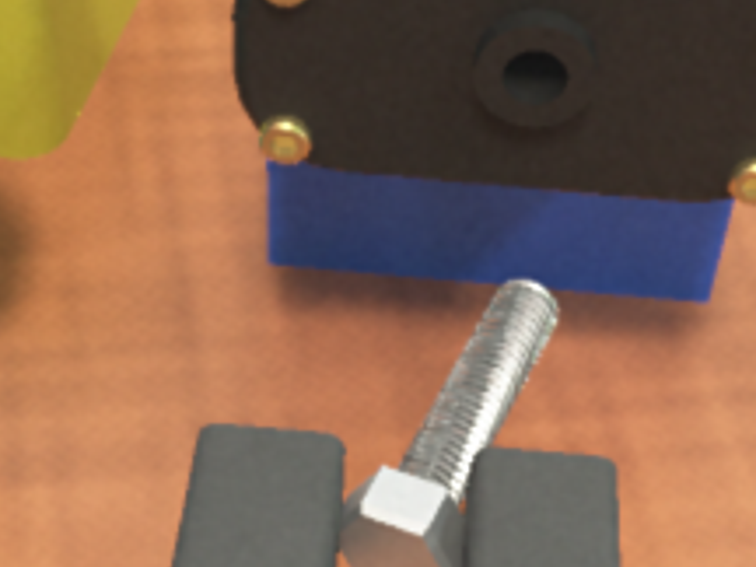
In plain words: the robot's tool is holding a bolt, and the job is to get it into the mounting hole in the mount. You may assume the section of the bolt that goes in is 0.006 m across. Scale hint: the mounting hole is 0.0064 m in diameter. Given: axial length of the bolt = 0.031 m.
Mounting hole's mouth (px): (535, 77)
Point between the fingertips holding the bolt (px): (406, 476)
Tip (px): (527, 305)
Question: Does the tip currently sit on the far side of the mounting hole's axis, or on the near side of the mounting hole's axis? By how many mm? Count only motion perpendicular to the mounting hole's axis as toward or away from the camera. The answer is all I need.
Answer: 0.1 mm to the far side
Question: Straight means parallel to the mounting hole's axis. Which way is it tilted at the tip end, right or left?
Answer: right
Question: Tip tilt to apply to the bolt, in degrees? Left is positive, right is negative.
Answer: +19°
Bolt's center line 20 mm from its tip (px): (443, 460)
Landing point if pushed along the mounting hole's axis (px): (535, 78)
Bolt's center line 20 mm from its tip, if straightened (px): (522, 480)
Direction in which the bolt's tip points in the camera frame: [0.37, -0.70, 0.61]
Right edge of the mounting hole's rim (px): (568, 78)
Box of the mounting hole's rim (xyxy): [502, 50, 568, 104]
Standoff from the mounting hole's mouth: 31.6 mm
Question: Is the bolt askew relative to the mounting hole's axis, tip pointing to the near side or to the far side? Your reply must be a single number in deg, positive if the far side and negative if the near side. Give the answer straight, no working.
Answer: 3
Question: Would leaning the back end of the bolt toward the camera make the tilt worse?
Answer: Yes
